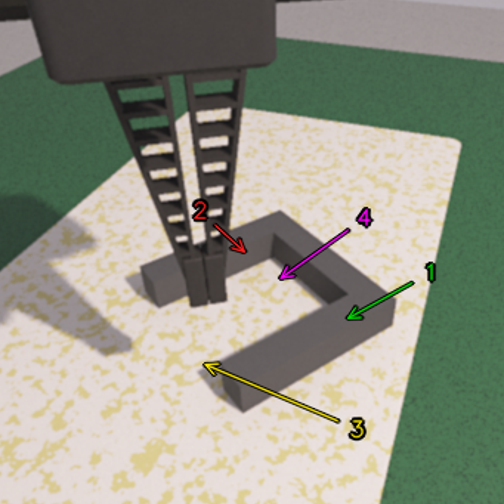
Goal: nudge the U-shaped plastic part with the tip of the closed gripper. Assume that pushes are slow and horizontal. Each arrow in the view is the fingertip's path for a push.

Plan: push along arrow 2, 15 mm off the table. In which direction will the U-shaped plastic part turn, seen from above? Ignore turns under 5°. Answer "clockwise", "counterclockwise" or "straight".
straight
